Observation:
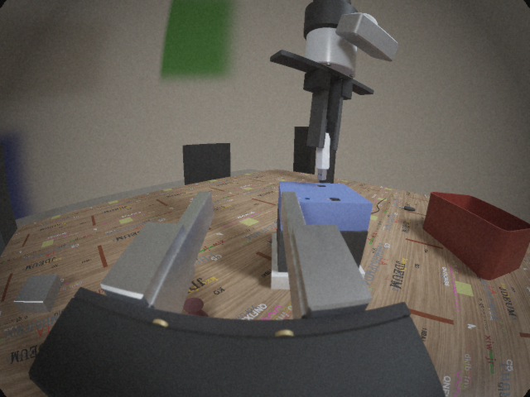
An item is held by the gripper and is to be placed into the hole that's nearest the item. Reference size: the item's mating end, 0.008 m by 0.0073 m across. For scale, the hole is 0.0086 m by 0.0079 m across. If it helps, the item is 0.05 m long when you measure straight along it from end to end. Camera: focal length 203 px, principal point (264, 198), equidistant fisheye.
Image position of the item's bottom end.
(322, 179)

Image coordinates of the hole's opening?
(321, 186)

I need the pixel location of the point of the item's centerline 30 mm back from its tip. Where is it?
(323, 151)

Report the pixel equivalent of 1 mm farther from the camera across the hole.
0.2

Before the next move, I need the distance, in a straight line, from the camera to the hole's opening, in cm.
22.5 cm

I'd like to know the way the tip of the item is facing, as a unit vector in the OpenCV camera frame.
[0.01, 0.96, 0.28]

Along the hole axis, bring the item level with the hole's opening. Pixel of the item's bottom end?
(321, 186)

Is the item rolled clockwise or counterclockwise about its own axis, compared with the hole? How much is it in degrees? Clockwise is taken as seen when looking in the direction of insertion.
Unclear from this view: somewhere between 4° clockwise and 60° counterclockwise. I'd look again from closer, or from another side.

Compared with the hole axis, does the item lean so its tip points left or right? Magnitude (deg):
right, 1°
